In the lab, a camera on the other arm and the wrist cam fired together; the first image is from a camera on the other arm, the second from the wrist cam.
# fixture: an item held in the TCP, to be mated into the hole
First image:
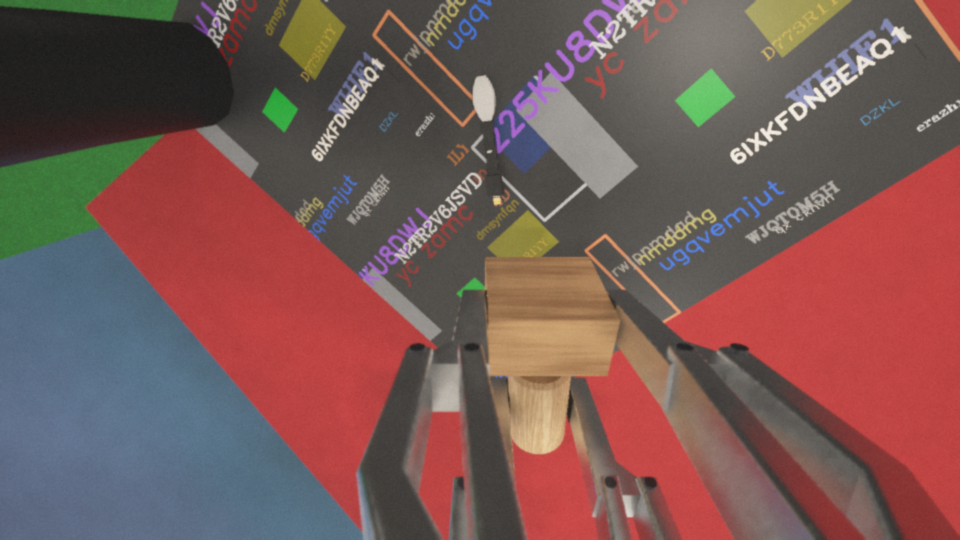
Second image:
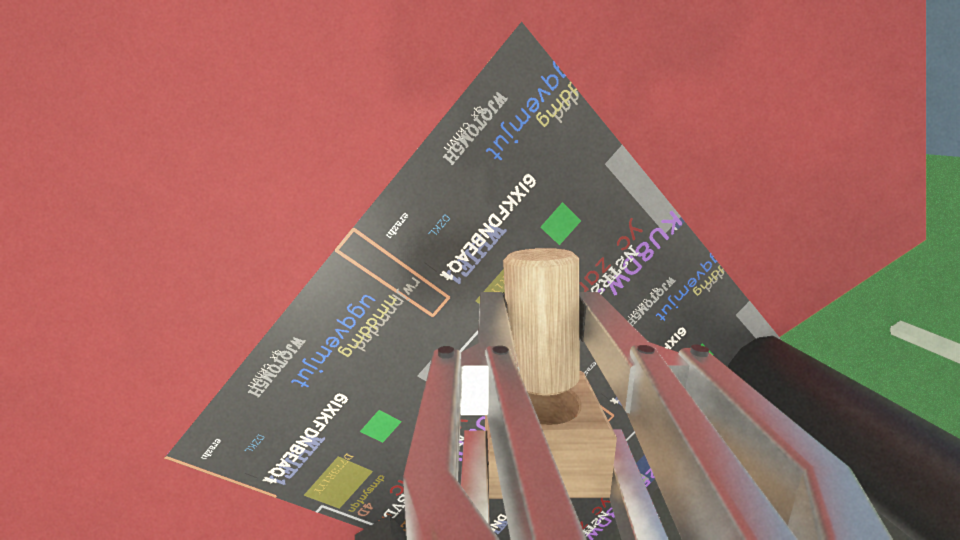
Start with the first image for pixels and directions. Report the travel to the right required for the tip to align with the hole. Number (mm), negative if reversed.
-0.3
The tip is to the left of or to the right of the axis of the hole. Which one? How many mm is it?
Right, 0.3 mm
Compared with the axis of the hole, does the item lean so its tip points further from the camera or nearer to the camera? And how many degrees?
Nearer, 4.5 deg
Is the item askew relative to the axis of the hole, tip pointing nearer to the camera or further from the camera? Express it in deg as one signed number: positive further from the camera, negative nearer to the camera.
-4.5
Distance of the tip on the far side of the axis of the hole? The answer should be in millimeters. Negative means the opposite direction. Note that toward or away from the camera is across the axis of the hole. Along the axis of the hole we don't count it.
-0.4
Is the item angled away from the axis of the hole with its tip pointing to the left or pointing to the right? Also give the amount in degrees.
Left, 2.5 deg
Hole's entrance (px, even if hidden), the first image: (540, 344)
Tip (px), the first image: (539, 361)
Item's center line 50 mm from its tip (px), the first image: (536, 427)
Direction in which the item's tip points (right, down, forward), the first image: [-0.06, -0.82, -0.57]
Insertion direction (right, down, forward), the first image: [0.00, -0.86, -0.52]
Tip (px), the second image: (543, 379)
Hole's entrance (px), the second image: (542, 400)
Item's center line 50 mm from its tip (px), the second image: (540, 260)
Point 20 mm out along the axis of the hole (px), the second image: (545, 357)
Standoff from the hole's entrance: 10.0 mm
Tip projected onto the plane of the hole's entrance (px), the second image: (542, 401)
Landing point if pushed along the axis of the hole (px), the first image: (541, 345)
